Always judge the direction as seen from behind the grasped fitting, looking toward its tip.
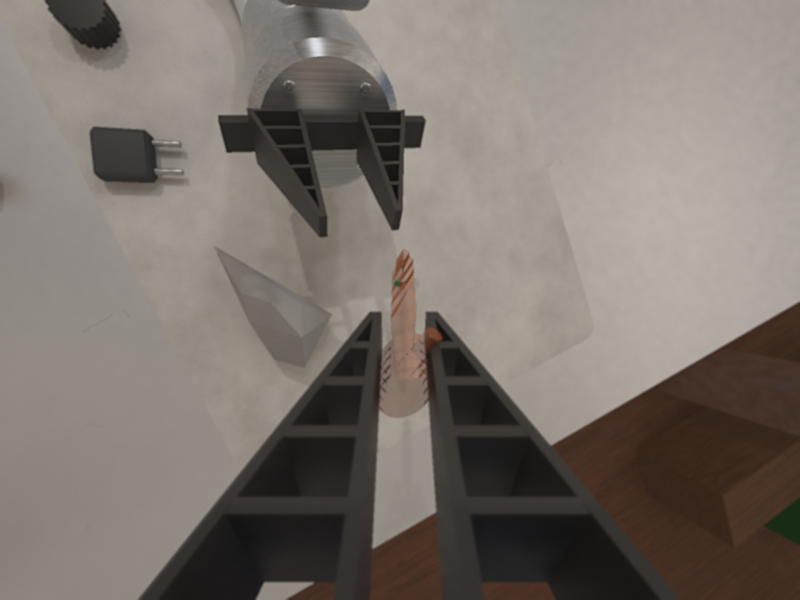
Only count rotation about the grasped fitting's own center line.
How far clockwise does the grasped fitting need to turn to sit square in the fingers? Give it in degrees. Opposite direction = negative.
-30
